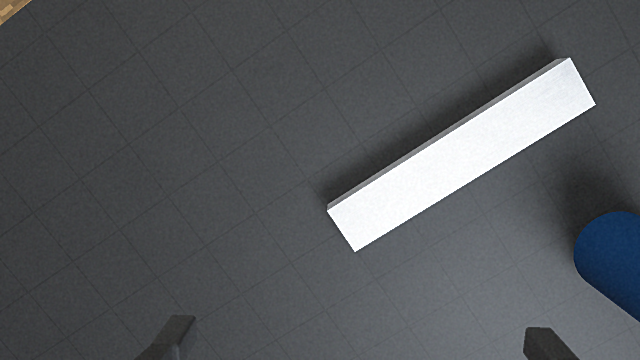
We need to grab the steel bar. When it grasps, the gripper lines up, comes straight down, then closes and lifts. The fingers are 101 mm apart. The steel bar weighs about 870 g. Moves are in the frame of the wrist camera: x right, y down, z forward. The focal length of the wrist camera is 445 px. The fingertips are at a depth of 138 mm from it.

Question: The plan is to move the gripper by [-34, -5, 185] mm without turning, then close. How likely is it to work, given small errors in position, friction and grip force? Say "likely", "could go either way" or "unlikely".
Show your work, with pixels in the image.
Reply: Open fingertips: [220, 236] and [359, 240]
Their height above the table: 5 mm
Way in: a finger hits the steel bar at [371, 241].
Answer: unlikely

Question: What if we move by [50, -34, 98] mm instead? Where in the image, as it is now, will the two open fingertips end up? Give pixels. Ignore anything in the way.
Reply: [341, 202] and [533, 207]

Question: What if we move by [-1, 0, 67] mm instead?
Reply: [235, 280] and [454, 287]

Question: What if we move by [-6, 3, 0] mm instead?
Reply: [178, 339] and [504, 350]

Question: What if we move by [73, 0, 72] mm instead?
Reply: [392, 277] and [607, 284]

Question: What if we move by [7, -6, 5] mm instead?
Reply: [224, 305] and [539, 315]
